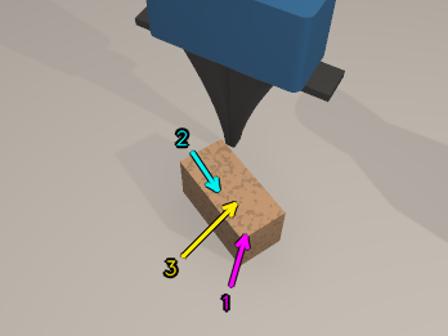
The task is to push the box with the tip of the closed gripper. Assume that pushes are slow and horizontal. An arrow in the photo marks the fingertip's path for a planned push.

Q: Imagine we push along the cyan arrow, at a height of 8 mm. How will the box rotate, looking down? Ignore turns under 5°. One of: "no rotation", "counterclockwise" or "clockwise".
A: no rotation
